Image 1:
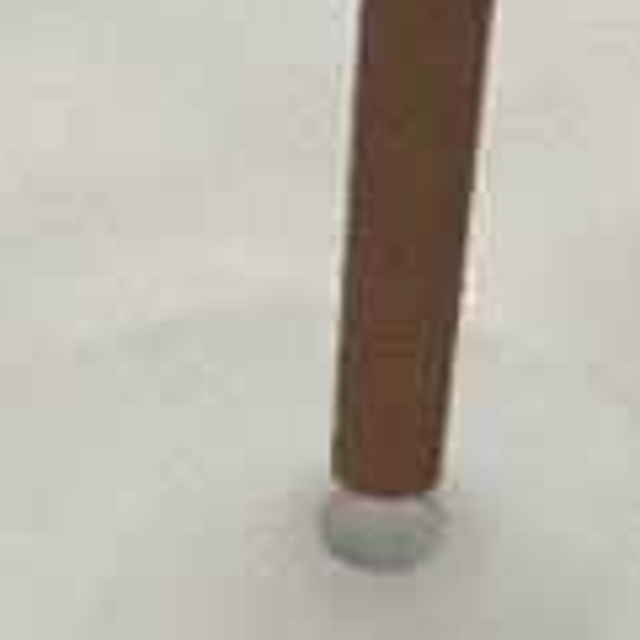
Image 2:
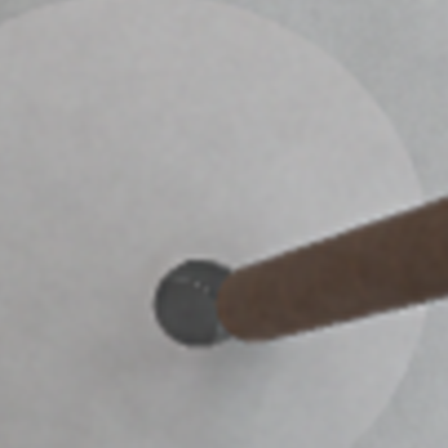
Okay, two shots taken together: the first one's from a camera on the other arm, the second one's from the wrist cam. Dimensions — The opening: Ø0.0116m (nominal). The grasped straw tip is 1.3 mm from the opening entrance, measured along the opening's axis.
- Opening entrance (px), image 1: x=382, y=526
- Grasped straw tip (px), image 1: x=386, y=464
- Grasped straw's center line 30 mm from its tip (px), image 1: x=411, y=176
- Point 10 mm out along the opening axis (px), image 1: x=386, y=447
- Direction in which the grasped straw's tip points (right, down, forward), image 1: [-0.04, 0.70, 0.72]
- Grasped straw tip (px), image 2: x=256, y=303
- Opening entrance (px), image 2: x=201, y=303
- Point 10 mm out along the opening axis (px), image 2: x=218, y=292
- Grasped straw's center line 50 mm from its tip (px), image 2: x=424, y=254
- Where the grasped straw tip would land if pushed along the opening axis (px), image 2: x=254, y=305
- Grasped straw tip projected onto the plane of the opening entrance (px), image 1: x=386, y=474
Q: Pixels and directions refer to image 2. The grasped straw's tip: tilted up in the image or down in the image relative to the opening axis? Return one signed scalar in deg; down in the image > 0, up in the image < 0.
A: -1
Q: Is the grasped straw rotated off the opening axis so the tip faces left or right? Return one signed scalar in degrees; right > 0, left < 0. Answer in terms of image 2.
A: -7
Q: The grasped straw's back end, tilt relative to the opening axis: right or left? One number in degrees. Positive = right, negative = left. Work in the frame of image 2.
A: 7
